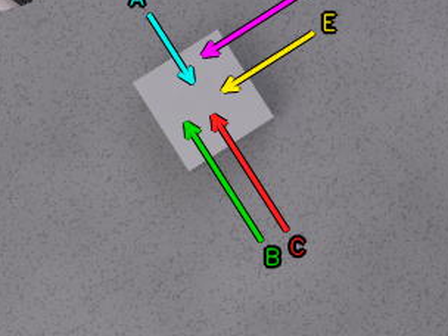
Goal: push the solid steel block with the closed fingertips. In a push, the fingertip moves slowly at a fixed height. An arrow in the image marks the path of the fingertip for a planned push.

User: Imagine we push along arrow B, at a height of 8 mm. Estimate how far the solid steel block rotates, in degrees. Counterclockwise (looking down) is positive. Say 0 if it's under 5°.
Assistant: -25
